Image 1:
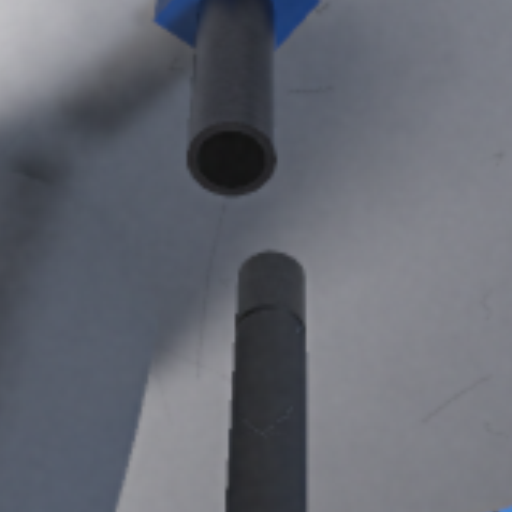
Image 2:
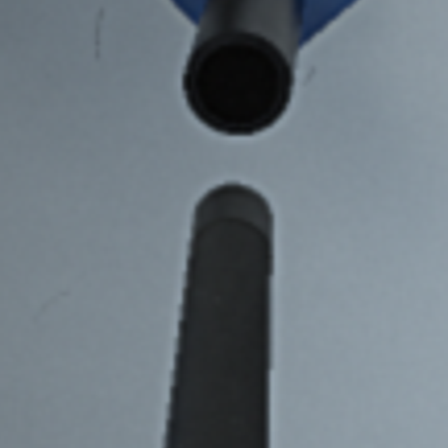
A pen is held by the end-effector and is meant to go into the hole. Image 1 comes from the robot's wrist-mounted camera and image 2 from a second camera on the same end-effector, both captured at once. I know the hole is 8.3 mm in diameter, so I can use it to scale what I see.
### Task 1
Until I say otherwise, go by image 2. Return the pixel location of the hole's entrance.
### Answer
(237, 83)
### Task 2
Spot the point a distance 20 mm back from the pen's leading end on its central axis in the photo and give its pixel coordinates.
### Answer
(227, 298)
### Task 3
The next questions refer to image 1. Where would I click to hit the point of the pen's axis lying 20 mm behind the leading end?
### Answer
(269, 392)
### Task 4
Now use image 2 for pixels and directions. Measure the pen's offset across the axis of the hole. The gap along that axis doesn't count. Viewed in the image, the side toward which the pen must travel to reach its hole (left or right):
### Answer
Left
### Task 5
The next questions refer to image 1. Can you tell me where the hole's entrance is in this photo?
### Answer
(231, 159)
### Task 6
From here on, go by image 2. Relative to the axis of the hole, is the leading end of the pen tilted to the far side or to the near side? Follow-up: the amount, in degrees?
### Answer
Far side, 1°
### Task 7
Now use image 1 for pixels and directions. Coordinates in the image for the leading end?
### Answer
(271, 273)
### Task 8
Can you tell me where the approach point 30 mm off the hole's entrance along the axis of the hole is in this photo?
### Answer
(226, 312)
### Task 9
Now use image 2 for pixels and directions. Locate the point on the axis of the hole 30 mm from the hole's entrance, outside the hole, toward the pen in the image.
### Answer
(217, 179)
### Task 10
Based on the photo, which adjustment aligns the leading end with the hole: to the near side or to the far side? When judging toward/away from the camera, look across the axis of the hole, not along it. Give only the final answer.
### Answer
Near side
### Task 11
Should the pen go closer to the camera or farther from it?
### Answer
Closer
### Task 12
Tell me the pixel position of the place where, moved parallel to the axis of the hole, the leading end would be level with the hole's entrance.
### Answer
(249, 132)
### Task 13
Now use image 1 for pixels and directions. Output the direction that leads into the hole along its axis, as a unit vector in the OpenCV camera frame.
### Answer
[0.15, -0.52, 0.84]
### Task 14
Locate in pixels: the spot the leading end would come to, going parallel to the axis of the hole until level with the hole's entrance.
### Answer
(270, 146)
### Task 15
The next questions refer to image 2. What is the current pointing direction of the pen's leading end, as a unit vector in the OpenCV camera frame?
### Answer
[0.03, -0.21, 0.98]
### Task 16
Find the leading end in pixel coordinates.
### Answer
(233, 218)
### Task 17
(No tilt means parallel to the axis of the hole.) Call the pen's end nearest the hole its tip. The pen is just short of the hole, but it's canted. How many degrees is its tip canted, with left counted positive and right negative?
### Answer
+2°
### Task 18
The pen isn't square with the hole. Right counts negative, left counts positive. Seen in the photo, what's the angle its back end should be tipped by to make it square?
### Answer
2°
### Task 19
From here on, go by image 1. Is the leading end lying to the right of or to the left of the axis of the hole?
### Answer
Right
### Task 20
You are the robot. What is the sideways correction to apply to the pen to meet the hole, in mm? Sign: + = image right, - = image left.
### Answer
-5 mm
